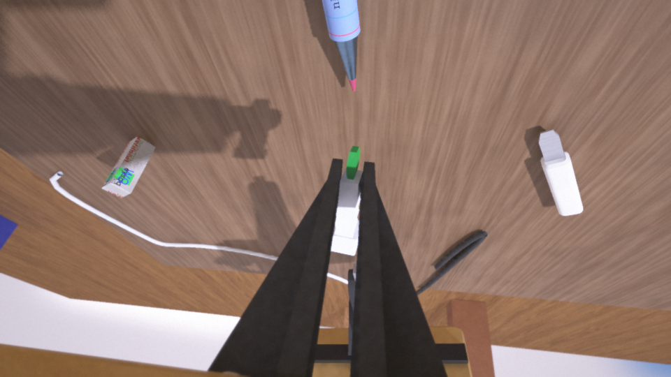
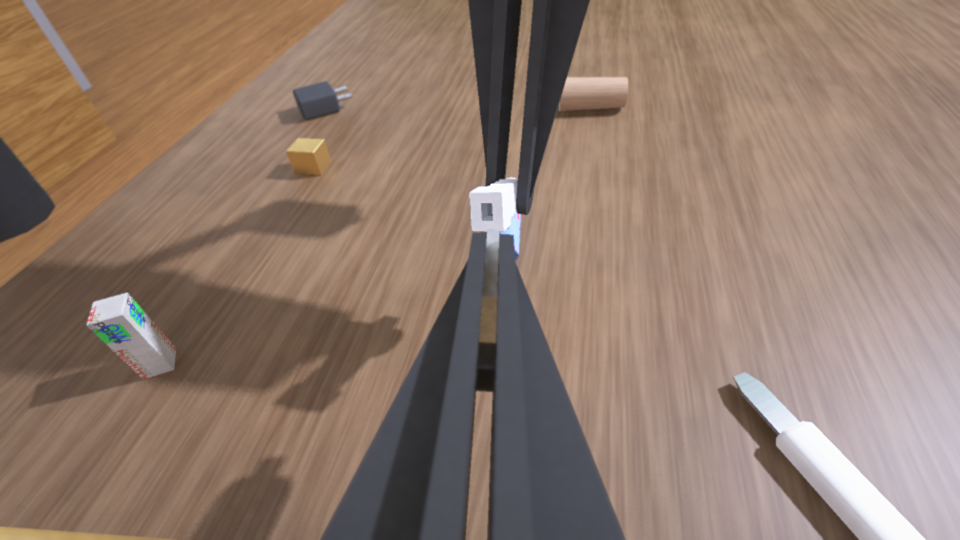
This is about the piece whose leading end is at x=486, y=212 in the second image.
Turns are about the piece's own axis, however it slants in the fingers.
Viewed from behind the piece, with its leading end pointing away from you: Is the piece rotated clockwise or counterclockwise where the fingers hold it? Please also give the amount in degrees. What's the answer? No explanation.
8° clockwise
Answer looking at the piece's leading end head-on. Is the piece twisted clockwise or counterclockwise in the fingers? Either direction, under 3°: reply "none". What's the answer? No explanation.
counterclockwise
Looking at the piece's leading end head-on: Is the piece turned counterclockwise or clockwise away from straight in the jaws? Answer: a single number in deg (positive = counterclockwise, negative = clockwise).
8
